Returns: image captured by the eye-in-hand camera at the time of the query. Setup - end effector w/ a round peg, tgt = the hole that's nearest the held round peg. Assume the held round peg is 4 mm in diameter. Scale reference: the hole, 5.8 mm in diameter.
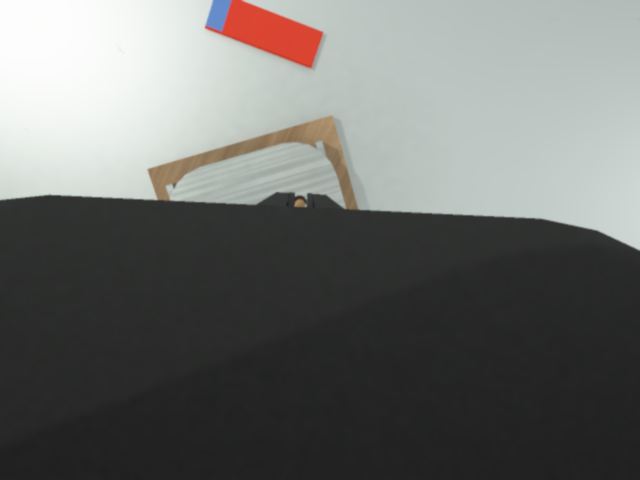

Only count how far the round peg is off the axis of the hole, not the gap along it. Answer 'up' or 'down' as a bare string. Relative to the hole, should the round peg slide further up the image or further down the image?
down
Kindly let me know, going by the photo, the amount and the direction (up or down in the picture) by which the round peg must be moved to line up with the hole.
Down, 0.7 mm
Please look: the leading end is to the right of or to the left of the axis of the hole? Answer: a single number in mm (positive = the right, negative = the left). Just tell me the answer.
0.0
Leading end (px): (299, 204)
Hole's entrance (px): (299, 201)
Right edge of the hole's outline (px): (306, 201)
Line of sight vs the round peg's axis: 5.3 degrees
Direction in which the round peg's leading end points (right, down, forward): [-0.04, -0.16, 0.99]
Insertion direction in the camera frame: [-0.04, -0.16, 0.99]
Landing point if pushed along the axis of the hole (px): (299, 200)
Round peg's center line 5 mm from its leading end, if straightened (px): (299, 205)
